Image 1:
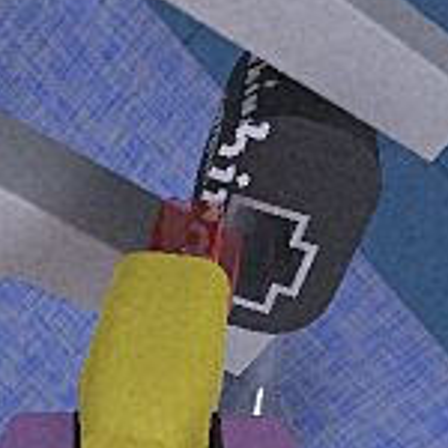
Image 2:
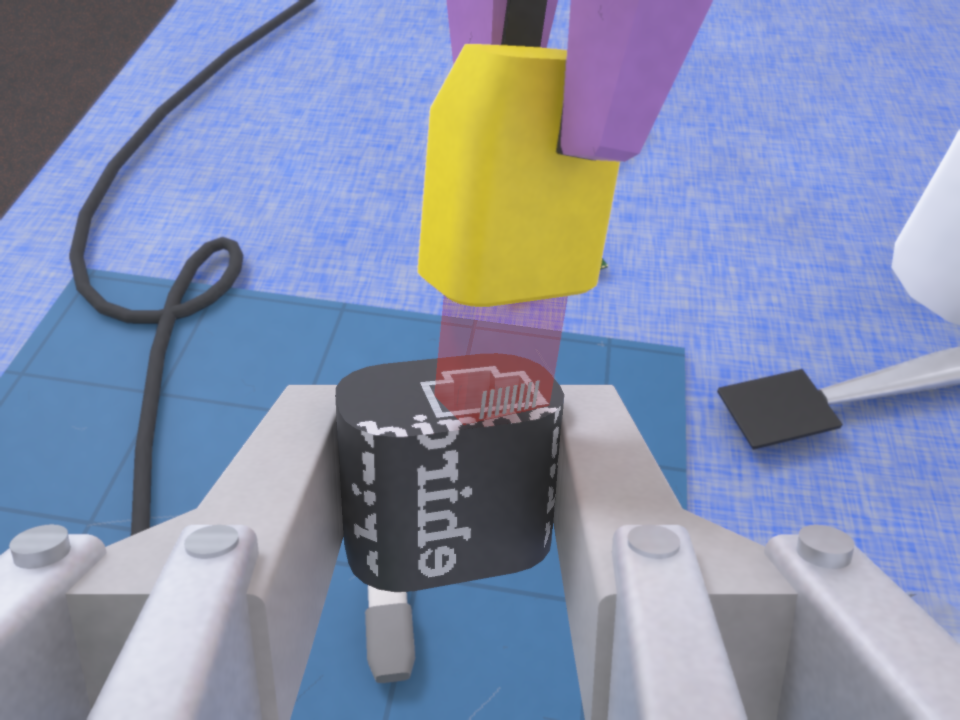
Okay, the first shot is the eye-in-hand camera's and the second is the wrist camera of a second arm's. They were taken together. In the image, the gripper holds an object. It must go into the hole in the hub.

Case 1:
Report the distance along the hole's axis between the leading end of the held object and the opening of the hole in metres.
0.0028 m
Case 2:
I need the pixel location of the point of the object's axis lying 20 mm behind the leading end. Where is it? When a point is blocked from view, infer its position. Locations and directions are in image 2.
[513, 236]
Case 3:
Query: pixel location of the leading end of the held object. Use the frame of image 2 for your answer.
[491, 402]
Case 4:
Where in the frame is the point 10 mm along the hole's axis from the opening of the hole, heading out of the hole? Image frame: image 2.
[485, 319]
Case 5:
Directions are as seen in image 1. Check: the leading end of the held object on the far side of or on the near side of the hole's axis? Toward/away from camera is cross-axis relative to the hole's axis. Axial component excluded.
Near side
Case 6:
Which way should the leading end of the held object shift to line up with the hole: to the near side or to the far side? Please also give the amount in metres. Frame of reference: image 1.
0.0025 m to the far side
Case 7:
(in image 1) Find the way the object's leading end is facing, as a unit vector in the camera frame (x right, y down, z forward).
[0.21, -0.65, 0.73]
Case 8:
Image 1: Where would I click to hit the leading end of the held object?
[192, 241]
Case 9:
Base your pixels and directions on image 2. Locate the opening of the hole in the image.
[482, 393]
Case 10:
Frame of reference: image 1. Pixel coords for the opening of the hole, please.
[251, 255]
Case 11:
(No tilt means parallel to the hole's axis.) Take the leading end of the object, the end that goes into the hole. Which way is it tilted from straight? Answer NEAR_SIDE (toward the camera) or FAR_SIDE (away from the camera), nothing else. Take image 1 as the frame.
NEAR_SIDE
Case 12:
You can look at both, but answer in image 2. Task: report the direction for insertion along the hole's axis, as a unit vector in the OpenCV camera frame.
[-0.03, 0.89, 0.45]
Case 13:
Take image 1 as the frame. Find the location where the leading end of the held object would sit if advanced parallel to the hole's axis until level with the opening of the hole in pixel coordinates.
[194, 229]
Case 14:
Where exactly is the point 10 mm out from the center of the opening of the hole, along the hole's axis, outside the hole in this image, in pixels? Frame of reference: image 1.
[246, 303]
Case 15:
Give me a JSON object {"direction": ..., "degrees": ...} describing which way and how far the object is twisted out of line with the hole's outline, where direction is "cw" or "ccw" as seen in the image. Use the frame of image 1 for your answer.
{"direction": "ccw", "degrees": 14}
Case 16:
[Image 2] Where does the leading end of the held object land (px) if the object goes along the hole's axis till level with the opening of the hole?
[490, 423]
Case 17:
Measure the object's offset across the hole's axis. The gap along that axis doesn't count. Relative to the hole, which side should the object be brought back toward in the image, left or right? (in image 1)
Right
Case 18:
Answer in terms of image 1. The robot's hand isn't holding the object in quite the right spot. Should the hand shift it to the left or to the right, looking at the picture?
It should shift it to the right.
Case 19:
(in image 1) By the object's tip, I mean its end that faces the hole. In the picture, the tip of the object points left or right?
right
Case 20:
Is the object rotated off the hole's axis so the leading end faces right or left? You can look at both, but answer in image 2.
Left
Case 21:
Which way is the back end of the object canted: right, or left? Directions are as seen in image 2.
It's canted right.
